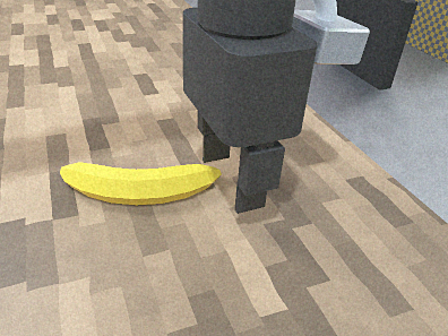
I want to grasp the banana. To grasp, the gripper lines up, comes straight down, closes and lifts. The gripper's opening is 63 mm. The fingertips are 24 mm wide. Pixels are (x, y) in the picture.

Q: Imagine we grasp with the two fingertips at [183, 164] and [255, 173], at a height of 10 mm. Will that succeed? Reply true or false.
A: false
